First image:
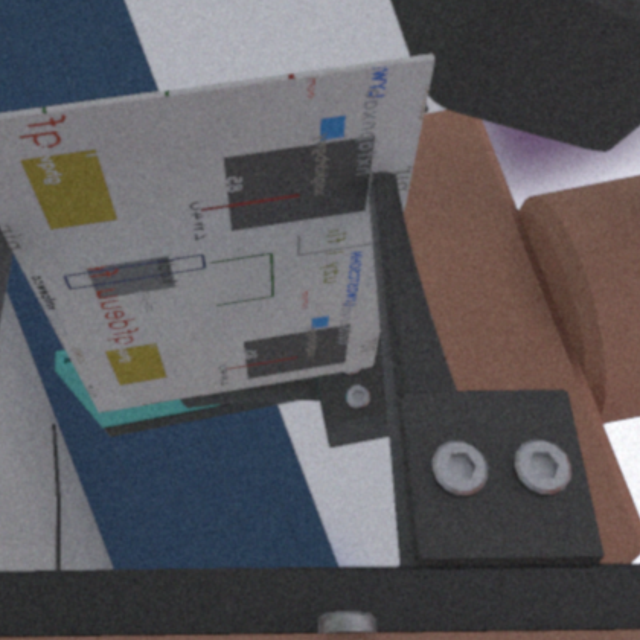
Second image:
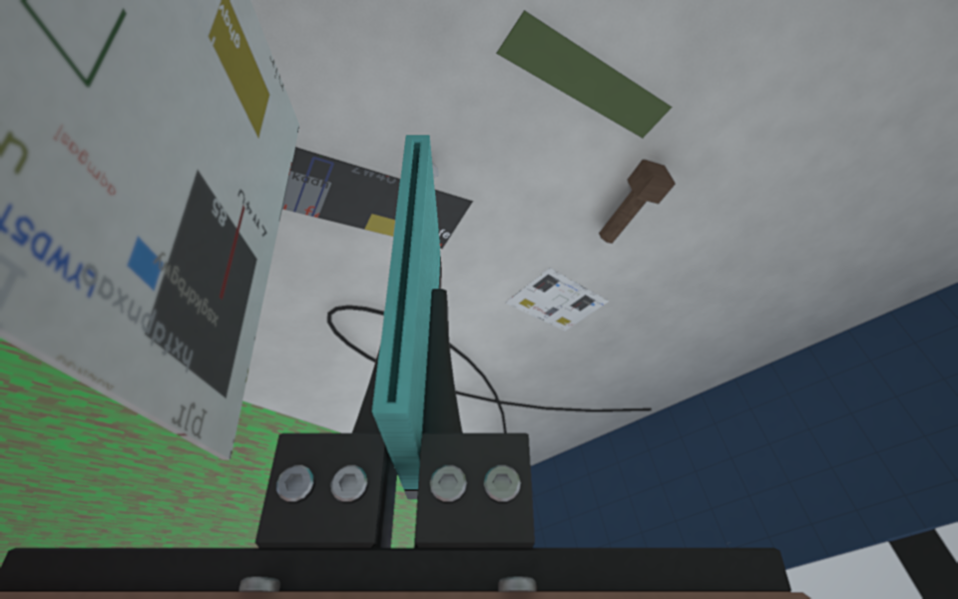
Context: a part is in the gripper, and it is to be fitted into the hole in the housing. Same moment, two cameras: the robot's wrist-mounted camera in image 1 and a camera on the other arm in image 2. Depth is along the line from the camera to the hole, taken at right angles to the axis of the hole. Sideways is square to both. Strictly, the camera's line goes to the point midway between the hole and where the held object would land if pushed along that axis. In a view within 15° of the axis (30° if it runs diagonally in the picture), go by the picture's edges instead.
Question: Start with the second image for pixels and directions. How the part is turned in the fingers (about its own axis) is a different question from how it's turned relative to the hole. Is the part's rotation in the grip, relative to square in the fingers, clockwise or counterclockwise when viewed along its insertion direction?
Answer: Counterclockwise

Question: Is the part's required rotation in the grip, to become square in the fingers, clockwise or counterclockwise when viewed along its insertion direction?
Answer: Clockwise

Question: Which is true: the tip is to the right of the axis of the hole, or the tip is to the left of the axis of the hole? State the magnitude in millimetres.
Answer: 20.1 mm left

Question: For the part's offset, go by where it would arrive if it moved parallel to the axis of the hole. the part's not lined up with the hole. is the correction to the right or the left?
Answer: to the right

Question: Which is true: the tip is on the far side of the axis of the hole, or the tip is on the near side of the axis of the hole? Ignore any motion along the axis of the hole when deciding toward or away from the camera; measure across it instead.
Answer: Near side

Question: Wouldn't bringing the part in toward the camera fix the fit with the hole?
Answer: No

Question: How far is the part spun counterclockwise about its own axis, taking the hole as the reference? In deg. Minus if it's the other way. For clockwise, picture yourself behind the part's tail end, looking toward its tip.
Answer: 1

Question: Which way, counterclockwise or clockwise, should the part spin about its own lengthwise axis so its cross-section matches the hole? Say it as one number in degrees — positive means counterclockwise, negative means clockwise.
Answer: -1

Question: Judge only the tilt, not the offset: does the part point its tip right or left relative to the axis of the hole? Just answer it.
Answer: Right

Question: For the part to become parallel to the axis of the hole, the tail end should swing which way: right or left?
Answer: Right

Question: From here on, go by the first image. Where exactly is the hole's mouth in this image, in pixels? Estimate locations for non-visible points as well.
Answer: [186, 336]

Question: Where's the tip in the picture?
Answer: [237, 387]

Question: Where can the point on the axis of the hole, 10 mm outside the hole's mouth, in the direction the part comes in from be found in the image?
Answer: [176, 315]

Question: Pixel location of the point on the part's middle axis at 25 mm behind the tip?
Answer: [229, 331]

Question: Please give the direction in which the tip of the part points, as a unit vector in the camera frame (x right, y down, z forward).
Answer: [0.02, 0.57, 0.82]

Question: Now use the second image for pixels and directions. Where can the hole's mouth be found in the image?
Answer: [406, 248]

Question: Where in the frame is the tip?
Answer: [268, 263]

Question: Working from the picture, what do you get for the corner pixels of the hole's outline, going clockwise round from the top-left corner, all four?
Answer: [413, 143], [420, 143], [396, 394], [386, 394]

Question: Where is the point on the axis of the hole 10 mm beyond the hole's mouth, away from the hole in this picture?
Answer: [399, 204]

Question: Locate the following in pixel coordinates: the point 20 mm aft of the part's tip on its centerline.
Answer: [202, 161]

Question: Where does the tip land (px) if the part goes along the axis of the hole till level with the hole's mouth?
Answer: [286, 300]

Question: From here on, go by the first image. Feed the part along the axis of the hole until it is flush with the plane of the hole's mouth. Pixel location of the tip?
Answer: [244, 403]

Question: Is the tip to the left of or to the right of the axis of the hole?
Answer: Right

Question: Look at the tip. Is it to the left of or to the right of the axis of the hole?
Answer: Right

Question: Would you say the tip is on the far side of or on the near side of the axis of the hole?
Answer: Near side

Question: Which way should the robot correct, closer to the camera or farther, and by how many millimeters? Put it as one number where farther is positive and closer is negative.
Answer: +19.7 mm
